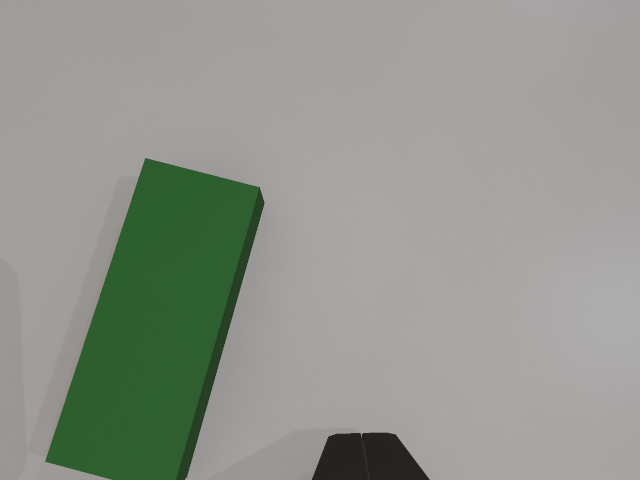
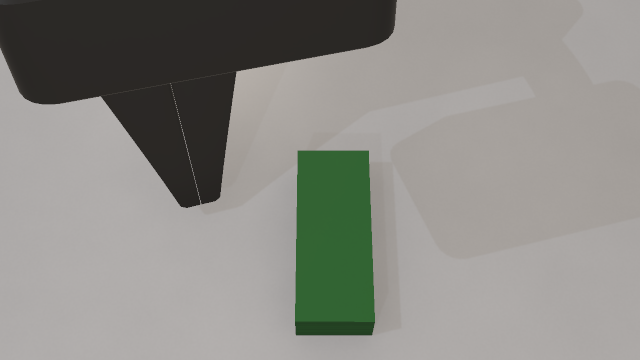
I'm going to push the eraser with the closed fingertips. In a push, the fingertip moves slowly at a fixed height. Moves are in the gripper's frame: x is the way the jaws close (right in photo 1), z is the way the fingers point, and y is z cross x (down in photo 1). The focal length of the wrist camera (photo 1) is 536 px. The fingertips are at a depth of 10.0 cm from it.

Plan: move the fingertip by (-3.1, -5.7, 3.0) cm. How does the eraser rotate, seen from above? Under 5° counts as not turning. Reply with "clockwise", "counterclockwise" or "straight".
counterclockwise
